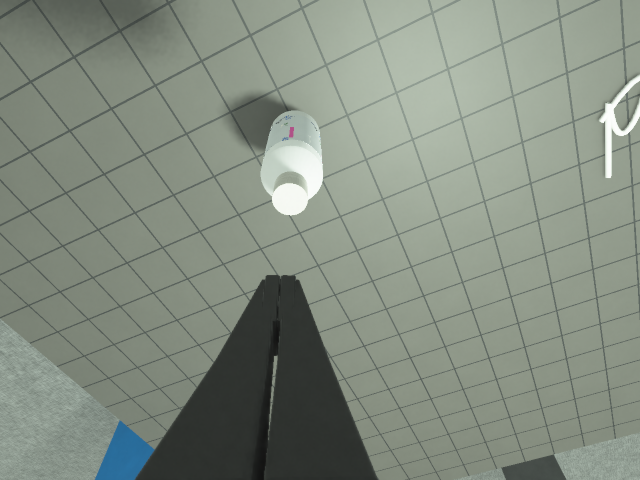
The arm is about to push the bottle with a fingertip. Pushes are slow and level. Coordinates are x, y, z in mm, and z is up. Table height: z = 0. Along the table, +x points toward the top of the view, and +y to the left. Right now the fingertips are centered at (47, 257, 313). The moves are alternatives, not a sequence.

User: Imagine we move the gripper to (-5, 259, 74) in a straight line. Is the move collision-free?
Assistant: No.

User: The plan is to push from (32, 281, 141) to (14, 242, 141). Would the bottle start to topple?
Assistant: Yes

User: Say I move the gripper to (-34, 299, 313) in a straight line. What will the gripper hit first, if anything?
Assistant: Nothing
